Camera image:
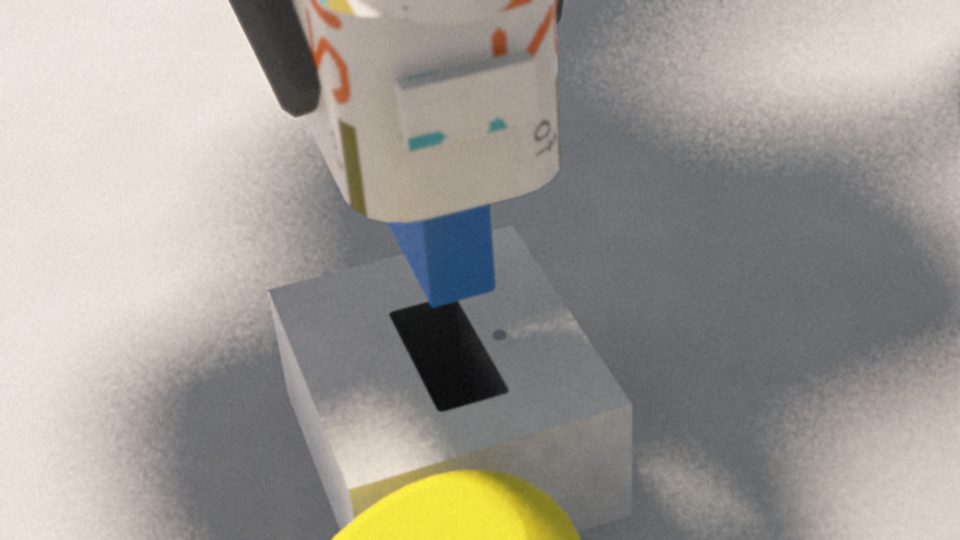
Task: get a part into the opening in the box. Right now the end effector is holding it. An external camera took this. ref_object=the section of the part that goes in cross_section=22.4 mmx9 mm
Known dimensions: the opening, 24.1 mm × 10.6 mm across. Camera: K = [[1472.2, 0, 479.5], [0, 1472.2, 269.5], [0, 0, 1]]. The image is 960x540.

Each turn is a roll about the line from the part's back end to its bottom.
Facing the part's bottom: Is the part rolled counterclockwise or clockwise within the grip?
Counterclockwise
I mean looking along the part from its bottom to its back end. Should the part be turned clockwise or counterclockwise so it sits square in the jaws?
Clockwise
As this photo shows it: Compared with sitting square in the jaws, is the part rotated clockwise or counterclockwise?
Clockwise
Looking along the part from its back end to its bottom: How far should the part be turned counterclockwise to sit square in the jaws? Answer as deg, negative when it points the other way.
+7.4
